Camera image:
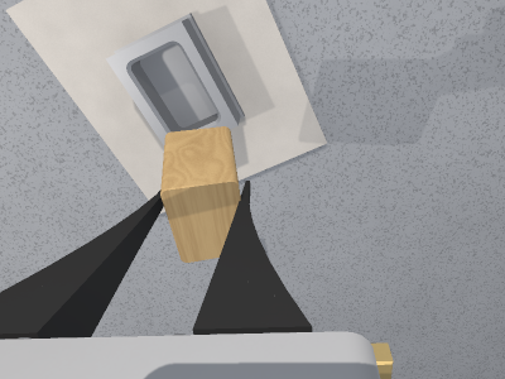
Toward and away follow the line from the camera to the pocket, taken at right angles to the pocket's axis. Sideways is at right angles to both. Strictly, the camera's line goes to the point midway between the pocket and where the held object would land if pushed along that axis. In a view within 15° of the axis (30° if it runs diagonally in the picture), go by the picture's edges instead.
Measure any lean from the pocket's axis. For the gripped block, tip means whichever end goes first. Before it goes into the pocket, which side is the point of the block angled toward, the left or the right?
It's angled toward the left.

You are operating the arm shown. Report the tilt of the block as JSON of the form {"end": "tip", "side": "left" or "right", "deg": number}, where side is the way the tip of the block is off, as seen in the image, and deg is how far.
{"end": "tip", "side": "left", "deg": 15}

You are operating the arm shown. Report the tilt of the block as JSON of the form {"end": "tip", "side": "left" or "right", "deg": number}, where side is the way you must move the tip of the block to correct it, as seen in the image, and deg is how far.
{"end": "tip", "side": "right", "deg": 15}

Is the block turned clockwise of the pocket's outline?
Yes.

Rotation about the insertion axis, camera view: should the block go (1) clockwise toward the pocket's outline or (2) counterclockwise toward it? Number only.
2

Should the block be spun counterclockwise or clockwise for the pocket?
Counterclockwise

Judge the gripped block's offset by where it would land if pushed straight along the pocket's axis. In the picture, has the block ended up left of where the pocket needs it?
No

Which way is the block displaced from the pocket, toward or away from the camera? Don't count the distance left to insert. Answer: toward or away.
away

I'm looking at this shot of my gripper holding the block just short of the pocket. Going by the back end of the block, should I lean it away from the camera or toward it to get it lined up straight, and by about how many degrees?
Toward the camera, 6°
